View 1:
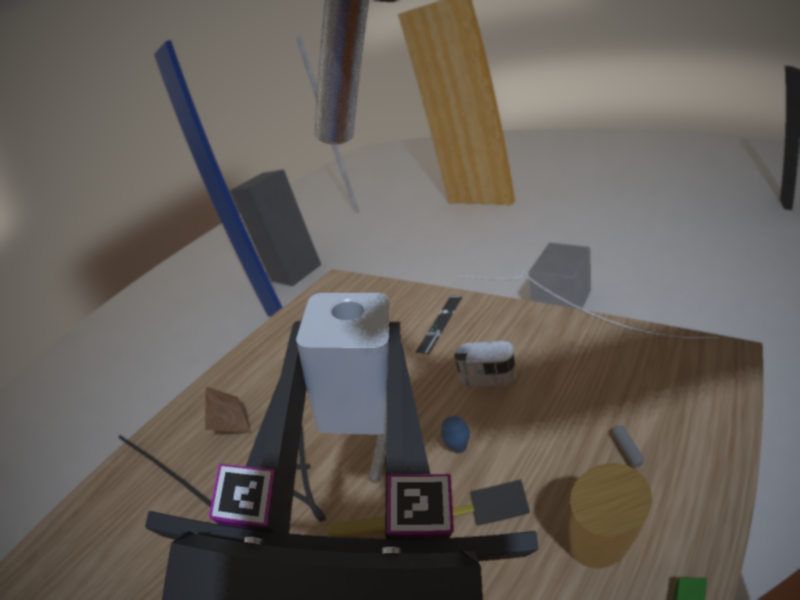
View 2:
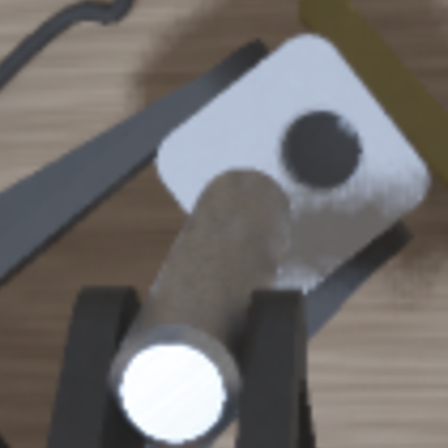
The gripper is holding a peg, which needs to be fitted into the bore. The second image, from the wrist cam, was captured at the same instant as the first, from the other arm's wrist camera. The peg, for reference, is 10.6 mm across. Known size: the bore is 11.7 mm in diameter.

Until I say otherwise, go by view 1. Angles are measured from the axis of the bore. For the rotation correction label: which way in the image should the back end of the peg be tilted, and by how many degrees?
Left, 7°
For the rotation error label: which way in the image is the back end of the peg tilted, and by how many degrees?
Right, 7°
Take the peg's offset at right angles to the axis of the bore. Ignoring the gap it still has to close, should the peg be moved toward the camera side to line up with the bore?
No
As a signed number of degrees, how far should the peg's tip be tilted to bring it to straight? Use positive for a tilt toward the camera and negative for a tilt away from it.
+10°
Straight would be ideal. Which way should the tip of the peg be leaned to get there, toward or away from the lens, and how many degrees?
Toward the lens, 10°
